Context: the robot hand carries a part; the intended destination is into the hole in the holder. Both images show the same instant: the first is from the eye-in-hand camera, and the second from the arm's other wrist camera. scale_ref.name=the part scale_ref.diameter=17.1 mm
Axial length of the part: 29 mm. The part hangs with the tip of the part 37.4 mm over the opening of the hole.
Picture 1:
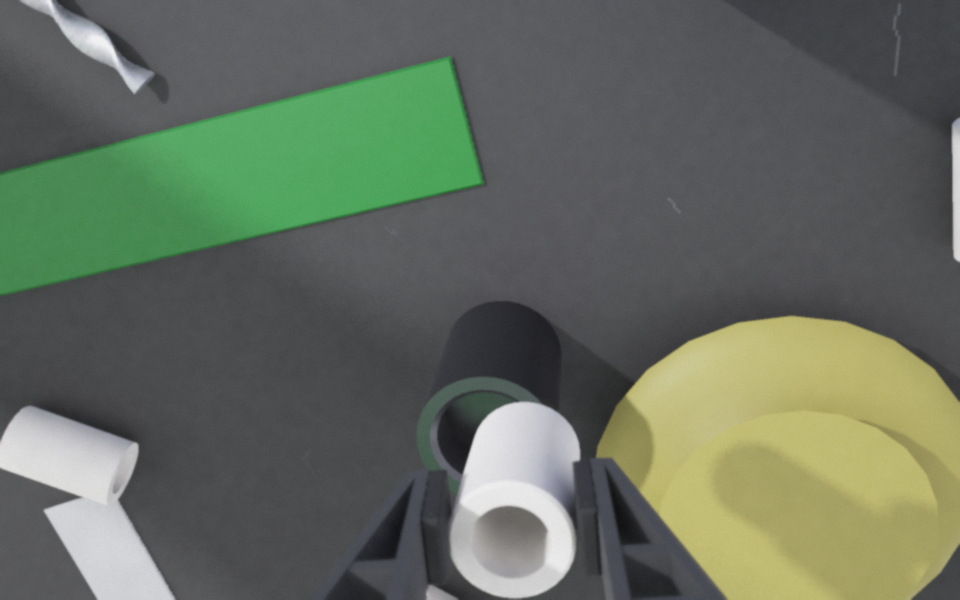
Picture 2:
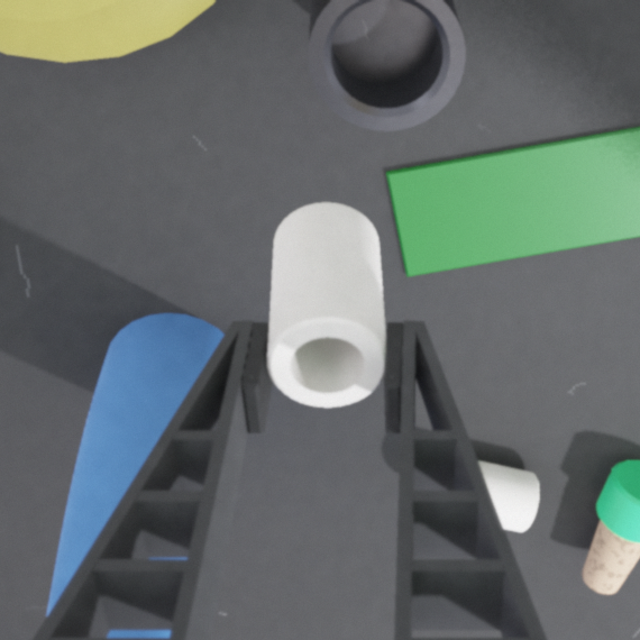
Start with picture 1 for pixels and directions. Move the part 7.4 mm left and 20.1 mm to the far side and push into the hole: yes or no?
No. Swing the part's rear end 5 degrees to the far side, pivoting on its tip. Then make that move, and guide it straight in.
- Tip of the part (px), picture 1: (526, 452)
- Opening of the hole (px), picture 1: (486, 440)
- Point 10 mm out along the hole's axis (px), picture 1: (481, 465)
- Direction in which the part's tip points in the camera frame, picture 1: [0.12, -0.26, 0.96]
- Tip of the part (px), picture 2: (326, 246)
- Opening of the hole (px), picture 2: (387, 57)
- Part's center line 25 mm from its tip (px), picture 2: (327, 346)
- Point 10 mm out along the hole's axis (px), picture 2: (389, 78)
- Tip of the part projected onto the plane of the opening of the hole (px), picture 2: (327, 149)
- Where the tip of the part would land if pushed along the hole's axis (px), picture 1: (537, 358)
